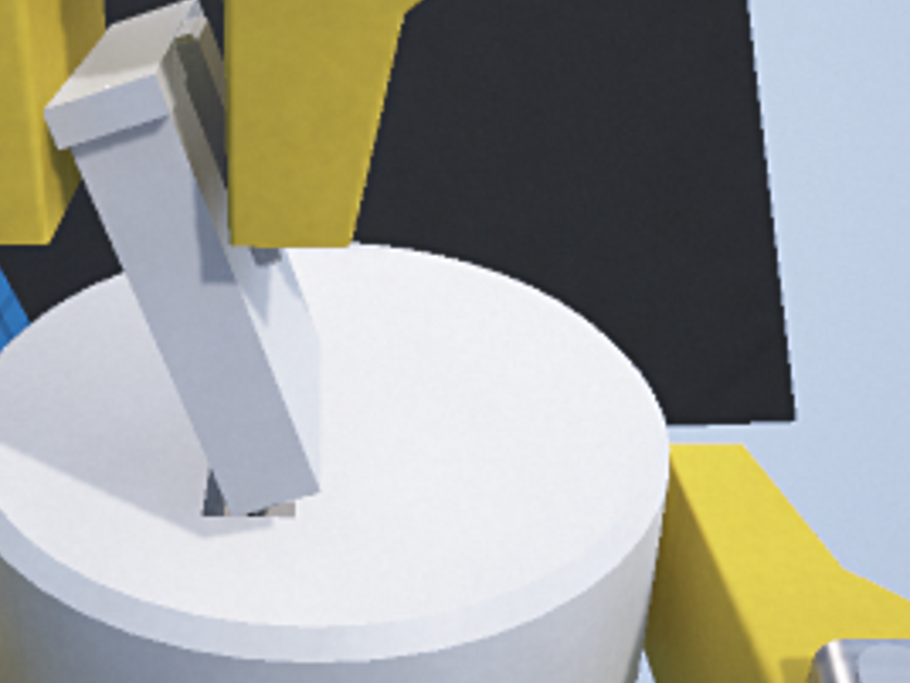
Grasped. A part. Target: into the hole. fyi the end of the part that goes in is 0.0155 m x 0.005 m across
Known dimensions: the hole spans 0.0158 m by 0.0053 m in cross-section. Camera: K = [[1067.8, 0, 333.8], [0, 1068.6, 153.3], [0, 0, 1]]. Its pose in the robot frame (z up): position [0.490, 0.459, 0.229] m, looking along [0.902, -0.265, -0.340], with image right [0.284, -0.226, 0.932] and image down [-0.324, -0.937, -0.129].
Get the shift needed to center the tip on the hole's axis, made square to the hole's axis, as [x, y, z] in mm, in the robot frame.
[3.1, 0.7, -2.8]
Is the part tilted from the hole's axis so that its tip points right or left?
Right
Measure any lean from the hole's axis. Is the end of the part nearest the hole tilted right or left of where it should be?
right
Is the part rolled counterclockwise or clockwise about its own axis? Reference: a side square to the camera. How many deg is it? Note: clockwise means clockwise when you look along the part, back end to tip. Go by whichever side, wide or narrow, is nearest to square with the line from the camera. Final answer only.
14 degrees clockwise
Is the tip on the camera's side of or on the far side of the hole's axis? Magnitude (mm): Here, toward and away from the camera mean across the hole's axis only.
3.9 mm to the camera's side
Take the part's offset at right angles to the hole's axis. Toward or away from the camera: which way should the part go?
Away from the camera
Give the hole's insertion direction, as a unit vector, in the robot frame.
[0.00, -0.97, -0.25]
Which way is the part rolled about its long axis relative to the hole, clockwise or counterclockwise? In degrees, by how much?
0 degrees
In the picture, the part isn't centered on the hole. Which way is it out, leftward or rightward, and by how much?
Rightward, 1.7 mm
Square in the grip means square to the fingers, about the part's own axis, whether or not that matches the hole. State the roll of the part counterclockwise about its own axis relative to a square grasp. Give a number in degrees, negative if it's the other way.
0
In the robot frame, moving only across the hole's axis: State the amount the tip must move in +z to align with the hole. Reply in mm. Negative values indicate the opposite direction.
-2.8
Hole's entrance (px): (256, 435)
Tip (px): (283, 424)
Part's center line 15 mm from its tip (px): (194, 205)
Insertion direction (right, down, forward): [-0.02, 0.94, 0.34]
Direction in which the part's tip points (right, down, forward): [0.31, 0.89, 0.33]
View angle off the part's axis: 59 degrees
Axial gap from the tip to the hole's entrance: 3.5 mm
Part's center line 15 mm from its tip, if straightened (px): (283, 192)
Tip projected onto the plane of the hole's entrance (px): (283, 472)
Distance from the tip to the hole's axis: 4.3 mm
